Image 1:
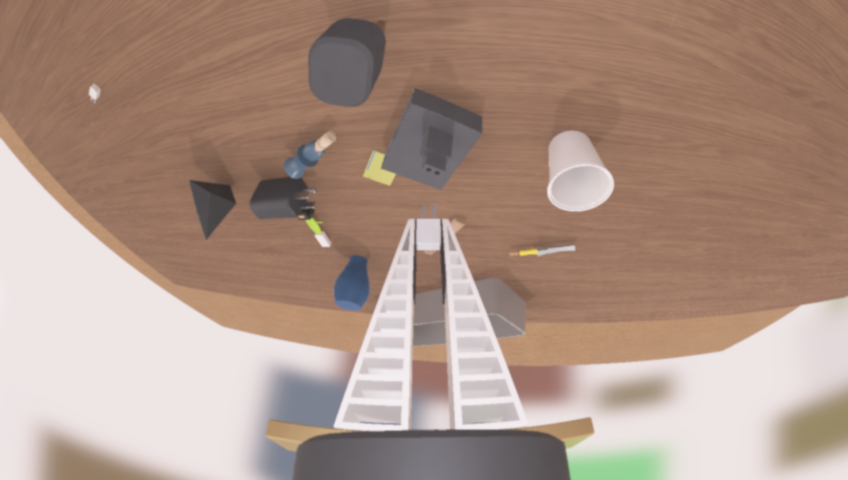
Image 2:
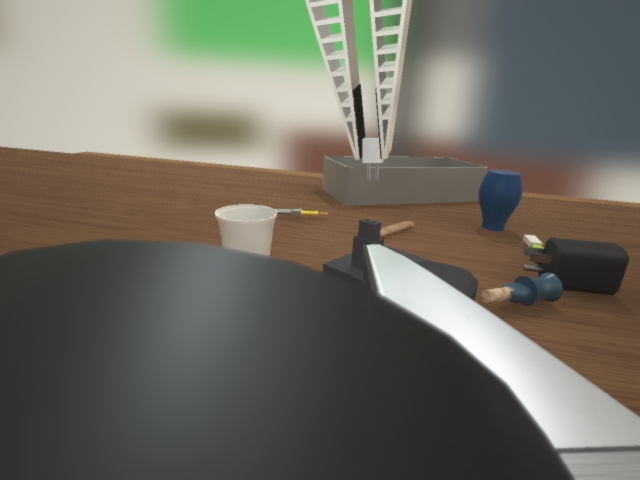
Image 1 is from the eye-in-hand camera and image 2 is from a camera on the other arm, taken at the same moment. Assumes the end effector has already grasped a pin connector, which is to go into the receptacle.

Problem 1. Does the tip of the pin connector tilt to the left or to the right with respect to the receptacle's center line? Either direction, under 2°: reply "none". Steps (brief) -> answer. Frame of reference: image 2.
Tip at (373, 179)
20 mm back along its center line: (373, 145)
If it were straight, that would be at (376, 145)
The difference has a component of 3.2 px to the left
At about 1.72 px/mm, that's 3.2 / 1.72 = 1.9 mm
Its rear end leans asin(1.9 / 20) = 5° that way, so its tip points to the right
Answer: right
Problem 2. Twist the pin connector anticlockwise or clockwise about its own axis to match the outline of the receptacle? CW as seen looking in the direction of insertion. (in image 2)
clockwise
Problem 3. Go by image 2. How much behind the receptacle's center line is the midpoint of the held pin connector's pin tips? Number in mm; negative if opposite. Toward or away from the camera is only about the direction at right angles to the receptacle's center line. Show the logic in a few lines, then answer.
Image 2: tip at (373, 179), receptacle at (370, 221)
Image 1: tip at (428, 206), receptacle at (432, 171)
Let g be the gap along the axis, d the offset away from image 2's camera, and s the offset to the right in image 2
s ≈ -0.8 mm
In image 2 it looks 24.9 mm out along the axis: 0.96 g + 0.28 d = 24.9
In image 1 it looks 17.7 mm out along the axis: 0.71 g + 0.67 d + 0.2 s = 17.7
Solving: g = 26.3 mm, d = -1.2 mm
Answer: -1.2
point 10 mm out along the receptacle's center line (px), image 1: (431, 184)
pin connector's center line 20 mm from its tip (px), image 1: (428, 239)
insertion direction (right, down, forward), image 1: [0.12, -0.84, 0.53]
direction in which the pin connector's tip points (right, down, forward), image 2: [0.03, 0.96, 0.29]
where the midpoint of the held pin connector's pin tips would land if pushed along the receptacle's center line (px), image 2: (369, 221)
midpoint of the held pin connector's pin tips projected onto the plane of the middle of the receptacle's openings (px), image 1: (433, 170)
